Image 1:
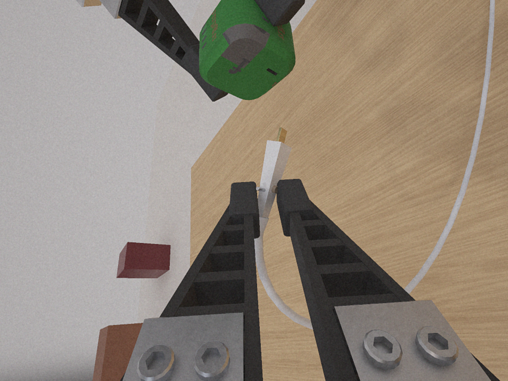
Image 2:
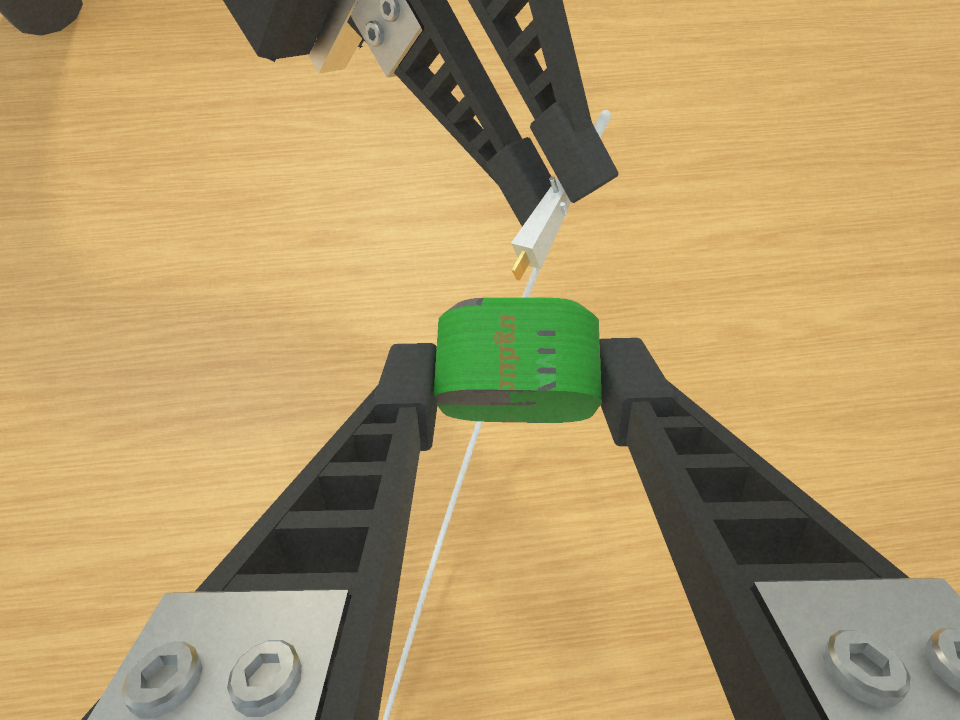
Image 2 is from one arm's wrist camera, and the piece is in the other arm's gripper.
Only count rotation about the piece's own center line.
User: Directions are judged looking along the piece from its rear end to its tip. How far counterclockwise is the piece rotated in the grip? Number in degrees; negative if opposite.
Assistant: +35.0
